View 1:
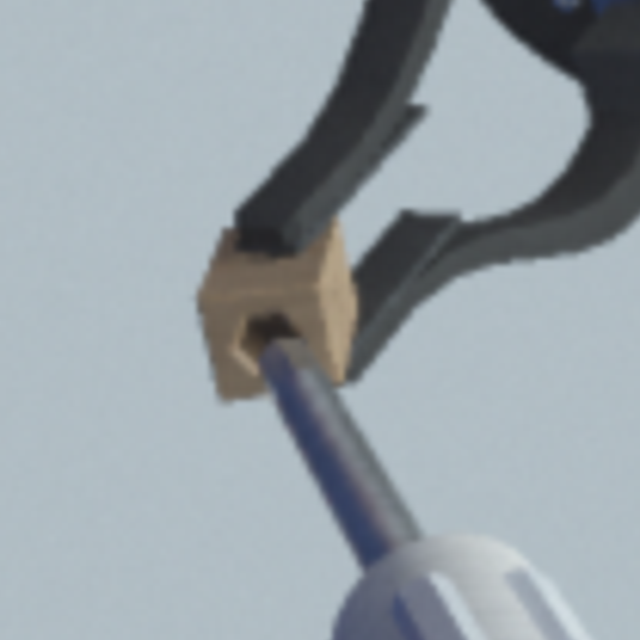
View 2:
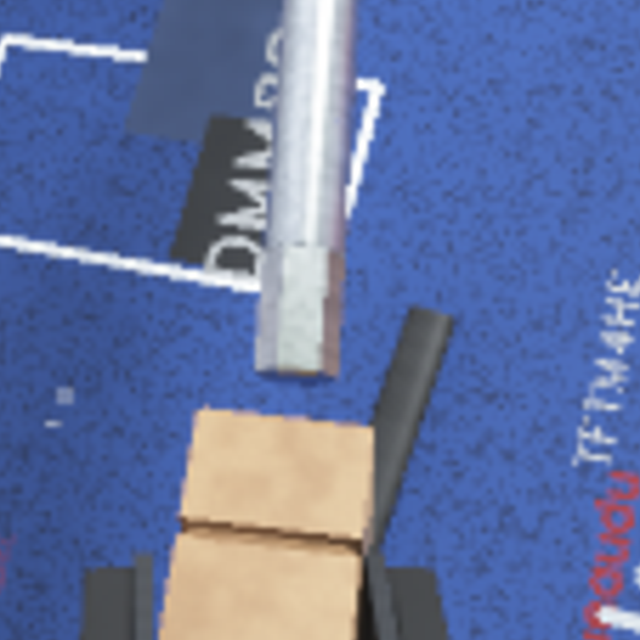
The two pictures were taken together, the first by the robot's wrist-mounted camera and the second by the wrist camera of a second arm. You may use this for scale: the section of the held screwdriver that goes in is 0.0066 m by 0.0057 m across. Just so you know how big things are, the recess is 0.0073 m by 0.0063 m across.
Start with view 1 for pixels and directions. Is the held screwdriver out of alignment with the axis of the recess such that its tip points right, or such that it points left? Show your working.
Tip at (284, 361)
50 mm back along its center line: (405, 575)
If it were straight, that would be at (220, 599)
The difference has a component of 172.4 px right
At about 11.27 px/mm, that's 172.4 / 11.27 = 15.3 mm
Its tail end leans asin(15.3 / 50) = 18° that way, so its tip points left
=> left
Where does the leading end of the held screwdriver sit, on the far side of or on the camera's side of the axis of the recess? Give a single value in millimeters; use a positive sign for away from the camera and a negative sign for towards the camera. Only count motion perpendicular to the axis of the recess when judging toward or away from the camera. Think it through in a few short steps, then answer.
View 1: tip at (284, 361), recess at (268, 344)
View 2: tip at (295, 380), recess at (288, 459)
Let g be the gap along the axis, d the offset away from view 1's camera, and s the offset to the right in view 1
s ≈ 2.2 mm
In view 1 it looks 1.4 mm out along the axis: 0.43 g + 0.9 d - 0.01 s = 1.4
In view 2 it looks 6.0 mm out along the axis: 0.9 g - 0.22 d + 0.38 s = 6.0
Solving: g = 5.5 mm, d = -1.0 mm
=> -1.0
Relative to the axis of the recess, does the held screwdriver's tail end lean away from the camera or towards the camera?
towards
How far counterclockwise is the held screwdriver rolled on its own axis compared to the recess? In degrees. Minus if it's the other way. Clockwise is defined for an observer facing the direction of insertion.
-24
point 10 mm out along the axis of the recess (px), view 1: (257, 381)
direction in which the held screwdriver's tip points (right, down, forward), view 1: [-0.34, -0.29, 0.89]
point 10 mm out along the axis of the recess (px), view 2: (303, 345)
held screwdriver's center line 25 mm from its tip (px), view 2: (316, 79)
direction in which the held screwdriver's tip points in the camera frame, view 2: [-0.09, 0.91, -0.40]
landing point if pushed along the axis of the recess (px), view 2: (286, 444)
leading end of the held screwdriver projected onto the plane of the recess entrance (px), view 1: (290, 341)
